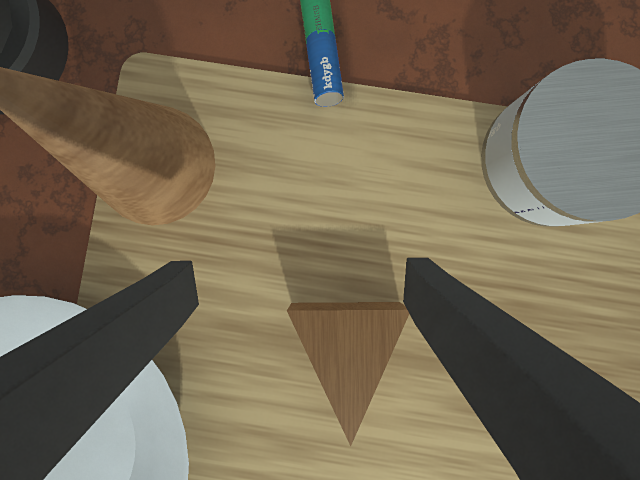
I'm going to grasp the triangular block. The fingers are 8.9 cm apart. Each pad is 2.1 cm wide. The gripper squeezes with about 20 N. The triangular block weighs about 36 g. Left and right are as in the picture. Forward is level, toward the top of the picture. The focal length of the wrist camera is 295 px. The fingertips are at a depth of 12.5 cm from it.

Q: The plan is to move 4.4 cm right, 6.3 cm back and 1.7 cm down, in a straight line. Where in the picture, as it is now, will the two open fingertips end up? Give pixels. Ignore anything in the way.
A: (301, 413) and (490, 411)

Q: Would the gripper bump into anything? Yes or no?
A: No

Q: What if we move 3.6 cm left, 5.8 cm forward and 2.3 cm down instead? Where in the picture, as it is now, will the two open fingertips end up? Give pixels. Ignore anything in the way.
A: (147, 164) and (320, 161)

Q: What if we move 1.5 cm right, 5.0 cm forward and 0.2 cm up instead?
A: (230, 166) and (440, 163)

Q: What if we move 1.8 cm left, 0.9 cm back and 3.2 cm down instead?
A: (187, 294) and (354, 292)

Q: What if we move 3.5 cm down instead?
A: (223, 276) and (386, 274)

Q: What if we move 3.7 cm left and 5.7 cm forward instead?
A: (113, 151) and (318, 148)

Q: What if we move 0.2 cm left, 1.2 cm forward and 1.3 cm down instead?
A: (203, 255) and (391, 253)
